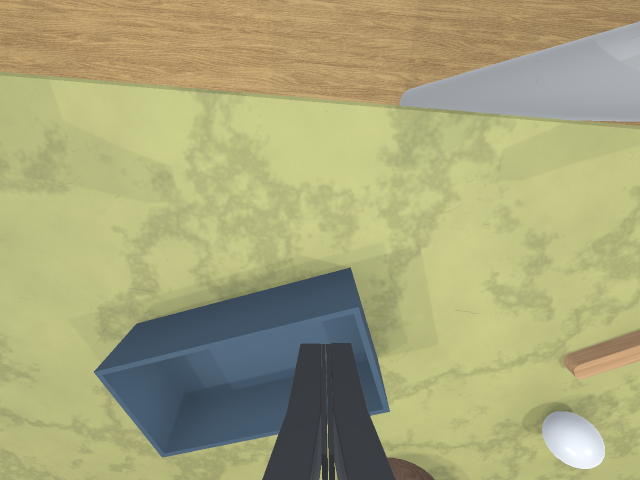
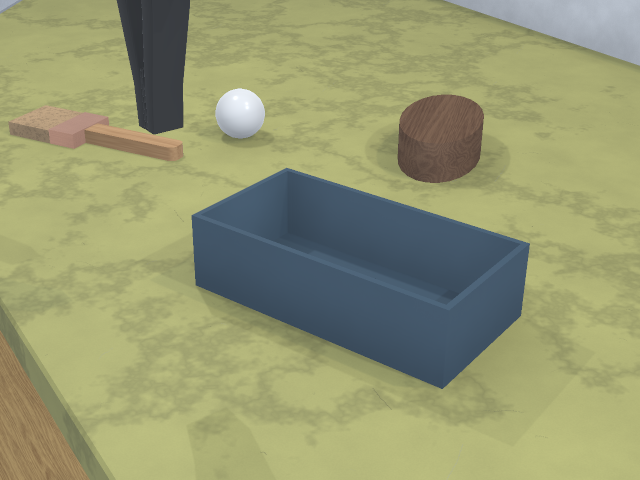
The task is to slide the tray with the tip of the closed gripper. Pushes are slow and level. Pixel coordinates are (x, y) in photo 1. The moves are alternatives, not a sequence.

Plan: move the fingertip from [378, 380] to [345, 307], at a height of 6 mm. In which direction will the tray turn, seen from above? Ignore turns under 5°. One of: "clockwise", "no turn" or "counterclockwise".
counterclockwise

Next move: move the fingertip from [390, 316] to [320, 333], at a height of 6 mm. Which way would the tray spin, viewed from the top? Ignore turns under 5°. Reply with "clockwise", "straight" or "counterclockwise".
straight

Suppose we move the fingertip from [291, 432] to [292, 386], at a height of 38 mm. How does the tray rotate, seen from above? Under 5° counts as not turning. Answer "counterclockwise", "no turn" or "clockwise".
counterclockwise

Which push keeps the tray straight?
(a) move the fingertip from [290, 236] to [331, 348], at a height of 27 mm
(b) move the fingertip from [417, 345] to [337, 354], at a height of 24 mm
(b)

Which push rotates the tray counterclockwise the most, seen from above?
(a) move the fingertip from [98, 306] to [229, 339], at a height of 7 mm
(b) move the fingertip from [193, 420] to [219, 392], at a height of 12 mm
(a)
